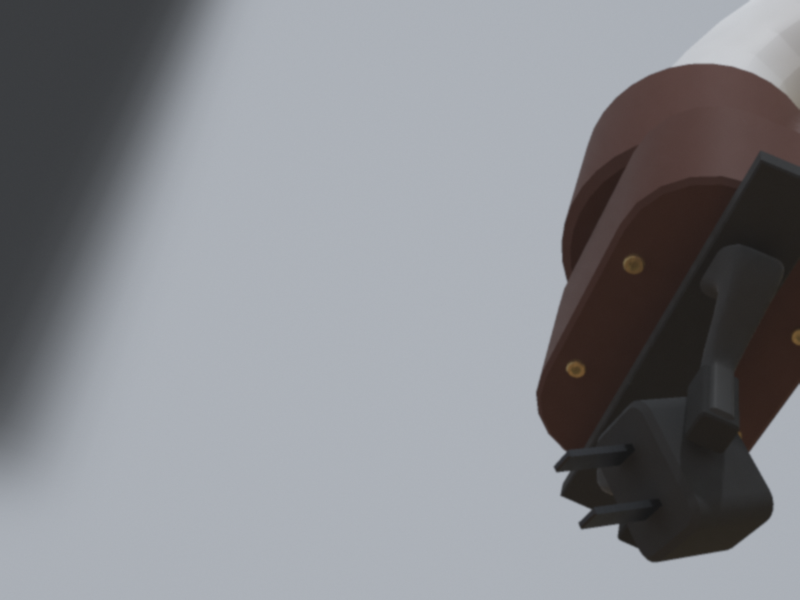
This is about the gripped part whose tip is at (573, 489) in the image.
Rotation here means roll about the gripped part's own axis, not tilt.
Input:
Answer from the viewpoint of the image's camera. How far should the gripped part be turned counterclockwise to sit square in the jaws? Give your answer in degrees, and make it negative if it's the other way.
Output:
11
